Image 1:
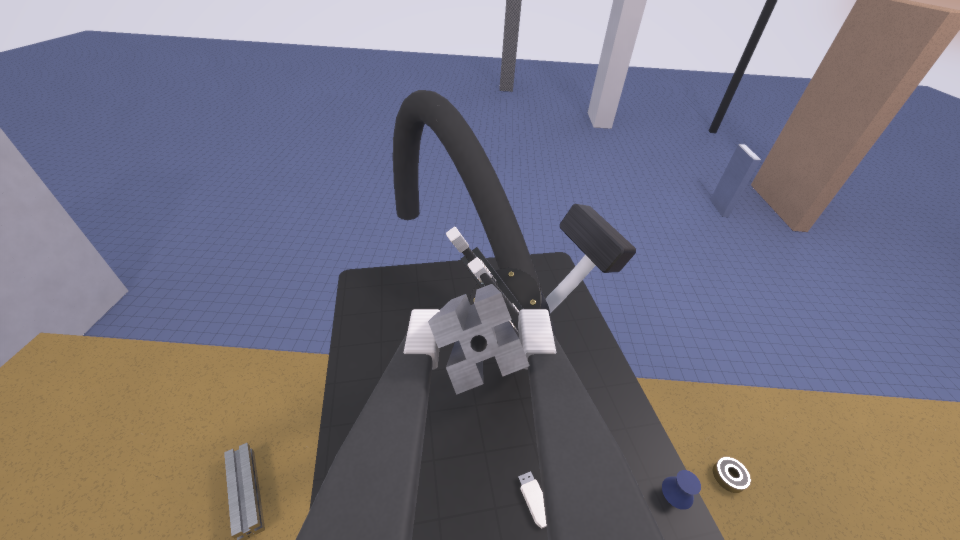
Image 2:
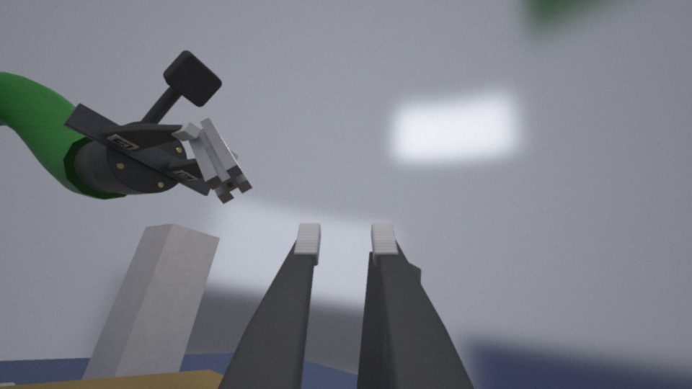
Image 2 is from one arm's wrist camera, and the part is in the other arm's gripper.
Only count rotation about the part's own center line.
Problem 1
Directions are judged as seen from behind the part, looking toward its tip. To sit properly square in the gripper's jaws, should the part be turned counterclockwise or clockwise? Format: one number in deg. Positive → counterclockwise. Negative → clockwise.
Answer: -21

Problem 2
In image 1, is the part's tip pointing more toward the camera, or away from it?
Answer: Away

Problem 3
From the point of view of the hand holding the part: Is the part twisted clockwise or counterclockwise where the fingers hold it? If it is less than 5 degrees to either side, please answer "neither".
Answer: Counterclockwise

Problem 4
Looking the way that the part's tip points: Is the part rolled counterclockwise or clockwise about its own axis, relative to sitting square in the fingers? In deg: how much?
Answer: Counterclockwise, 21 degrees

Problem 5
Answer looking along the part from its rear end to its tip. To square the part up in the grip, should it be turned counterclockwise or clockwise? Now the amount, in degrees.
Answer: Clockwise, 21 degrees
